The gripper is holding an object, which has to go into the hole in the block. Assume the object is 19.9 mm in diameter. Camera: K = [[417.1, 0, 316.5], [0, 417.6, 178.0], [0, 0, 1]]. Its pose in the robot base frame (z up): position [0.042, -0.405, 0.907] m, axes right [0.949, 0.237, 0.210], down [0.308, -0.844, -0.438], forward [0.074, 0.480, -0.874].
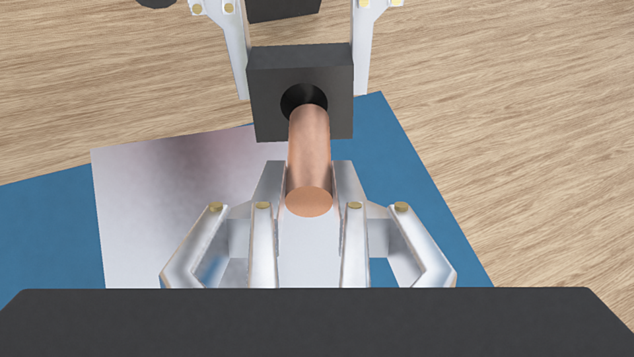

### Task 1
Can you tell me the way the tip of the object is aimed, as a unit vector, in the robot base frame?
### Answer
[-0.18, 0.94, -0.29]
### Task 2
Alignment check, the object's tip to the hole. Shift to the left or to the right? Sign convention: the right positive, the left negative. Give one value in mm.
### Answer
-2.7
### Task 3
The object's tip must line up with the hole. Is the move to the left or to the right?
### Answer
left
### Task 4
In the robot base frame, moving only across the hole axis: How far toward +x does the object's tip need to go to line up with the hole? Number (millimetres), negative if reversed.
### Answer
-3.3
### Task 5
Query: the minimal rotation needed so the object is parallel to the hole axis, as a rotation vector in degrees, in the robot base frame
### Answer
[-7, -2, -1]
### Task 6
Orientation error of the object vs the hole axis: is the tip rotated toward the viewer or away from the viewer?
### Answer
toward
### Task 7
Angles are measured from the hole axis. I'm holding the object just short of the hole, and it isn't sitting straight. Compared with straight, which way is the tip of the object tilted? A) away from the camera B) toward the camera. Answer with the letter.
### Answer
B
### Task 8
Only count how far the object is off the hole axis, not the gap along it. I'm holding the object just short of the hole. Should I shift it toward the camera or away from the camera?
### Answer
I should shift it toward the camera.
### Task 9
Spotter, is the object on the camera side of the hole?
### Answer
No
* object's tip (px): [309, 120]
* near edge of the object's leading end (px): [309, 104]
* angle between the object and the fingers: 23°
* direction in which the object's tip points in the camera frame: [-0.01, -0.72, 0.70]
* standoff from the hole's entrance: 10.7 mm
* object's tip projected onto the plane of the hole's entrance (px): [309, 109]
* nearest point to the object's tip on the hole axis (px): [303, 115]
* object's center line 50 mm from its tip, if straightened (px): [309, 183]
